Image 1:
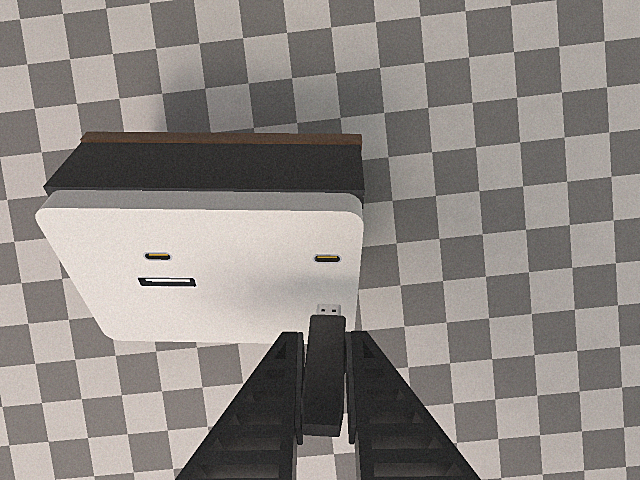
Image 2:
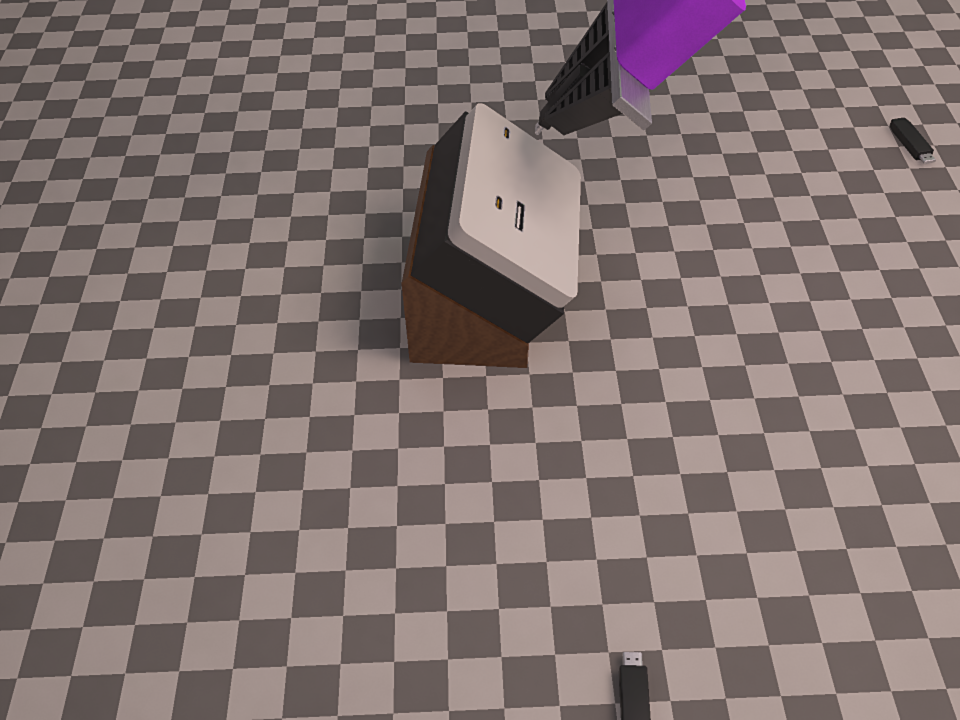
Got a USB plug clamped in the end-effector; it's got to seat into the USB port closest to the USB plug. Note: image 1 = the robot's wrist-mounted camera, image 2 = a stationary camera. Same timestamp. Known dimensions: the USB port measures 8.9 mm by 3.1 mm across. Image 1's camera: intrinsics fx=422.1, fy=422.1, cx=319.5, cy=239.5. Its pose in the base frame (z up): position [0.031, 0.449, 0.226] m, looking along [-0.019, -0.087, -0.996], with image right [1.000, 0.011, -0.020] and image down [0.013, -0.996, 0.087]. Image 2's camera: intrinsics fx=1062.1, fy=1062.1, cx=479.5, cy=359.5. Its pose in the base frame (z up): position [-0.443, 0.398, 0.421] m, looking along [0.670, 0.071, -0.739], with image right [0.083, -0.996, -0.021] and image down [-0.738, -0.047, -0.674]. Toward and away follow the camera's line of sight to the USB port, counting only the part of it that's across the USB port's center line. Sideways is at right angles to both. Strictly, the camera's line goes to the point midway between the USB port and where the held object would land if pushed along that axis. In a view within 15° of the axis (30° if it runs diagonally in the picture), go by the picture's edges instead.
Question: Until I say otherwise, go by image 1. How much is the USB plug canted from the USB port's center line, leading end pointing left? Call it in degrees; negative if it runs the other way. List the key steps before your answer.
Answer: Leading end at [329, 306]
30 mm back along its center line: [324, 382]
If it were straight, that would be at [328, 387]
The difference has a component of 4.3 px left
At about 3.47 px/mm, that's 4.3 / 3.47 = 1.2 mm
Its tail end leans asin(1.2 / 30) = 2° that way, so its leading end points right
Answer: -2
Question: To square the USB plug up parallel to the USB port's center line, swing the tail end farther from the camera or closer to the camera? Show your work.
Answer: If it were straight, the USB plug would be seen about 52° from end-on
It's seen about 46° from end-on
Its tail end leans 52 - 46 = 6° closer to the camera, so its leading end points farther from the camera
Answer: Farther
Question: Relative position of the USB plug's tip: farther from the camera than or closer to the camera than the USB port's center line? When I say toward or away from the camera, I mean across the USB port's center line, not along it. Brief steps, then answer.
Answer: Image 1: leading end at [329, 306], USB port at [327, 258]
Image 2: leading end at [536, 130], USB port at [506, 133]
Let g be the gap along the axis, d the offset away from image 1's camera, and s the offset to the right in image 1
s ≈ 0.9 mm
In image 1 it looks 16.2 mm out along the axis: 0.71 g + 0.7 d = 16.2
In image 2 it looks 10.5 mm across the axis (right is positive): 0.93 d - 0.36 s = 10.5
Solving: g = 11.3 mm, d = 11.6 mm
Answer: Farther
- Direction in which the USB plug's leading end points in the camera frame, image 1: [0.06, -0.60, 0.80]
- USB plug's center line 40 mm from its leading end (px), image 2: [579, 77]
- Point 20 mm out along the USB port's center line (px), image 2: [529, 108]
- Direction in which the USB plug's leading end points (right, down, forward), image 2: [-0.51, 0.51, 0.69]
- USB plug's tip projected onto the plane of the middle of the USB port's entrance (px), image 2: [523, 143]
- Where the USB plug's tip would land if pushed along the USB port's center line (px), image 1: [329, 281]
